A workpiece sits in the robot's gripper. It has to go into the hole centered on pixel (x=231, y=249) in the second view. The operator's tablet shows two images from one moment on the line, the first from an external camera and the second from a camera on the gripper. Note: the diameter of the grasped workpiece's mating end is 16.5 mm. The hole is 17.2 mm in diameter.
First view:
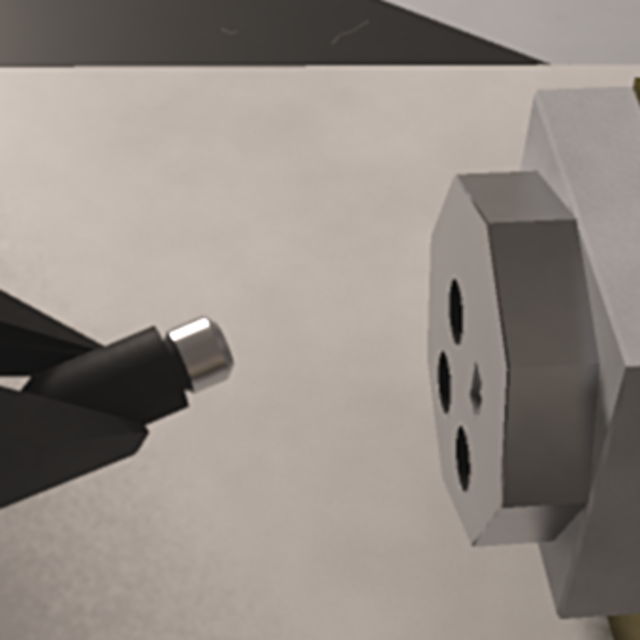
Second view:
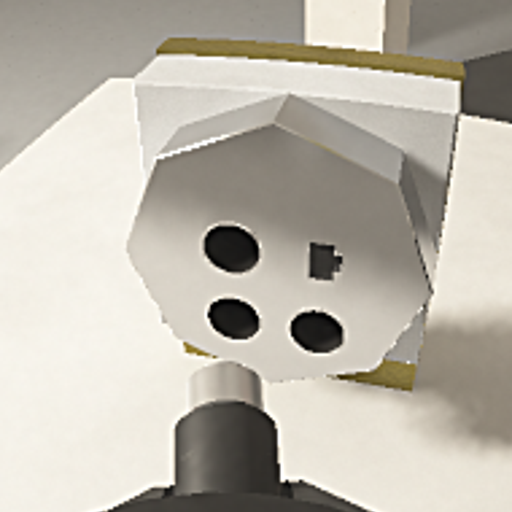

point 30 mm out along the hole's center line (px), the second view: [201, 312]
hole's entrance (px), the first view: [456, 312]
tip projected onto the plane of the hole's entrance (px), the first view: [471, 330]
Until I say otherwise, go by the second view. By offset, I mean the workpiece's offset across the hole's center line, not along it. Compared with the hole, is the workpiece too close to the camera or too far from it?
Too close
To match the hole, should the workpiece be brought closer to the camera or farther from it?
Farther
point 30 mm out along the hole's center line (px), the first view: [339, 318]
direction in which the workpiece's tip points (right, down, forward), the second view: [-0.01, -0.83, 0.56]
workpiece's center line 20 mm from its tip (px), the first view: [147, 376]
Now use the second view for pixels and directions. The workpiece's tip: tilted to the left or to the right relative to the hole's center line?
left
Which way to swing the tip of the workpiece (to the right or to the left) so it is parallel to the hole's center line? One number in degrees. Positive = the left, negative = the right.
-20
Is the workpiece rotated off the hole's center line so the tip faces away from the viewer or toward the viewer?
toward
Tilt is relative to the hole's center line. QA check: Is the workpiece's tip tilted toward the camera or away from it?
The tip is tilted 4° toward the camera.
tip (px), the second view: [223, 376]
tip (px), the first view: [224, 343]
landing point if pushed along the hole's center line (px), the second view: [282, 230]
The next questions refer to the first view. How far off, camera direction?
16.8 mm too close to the camera.
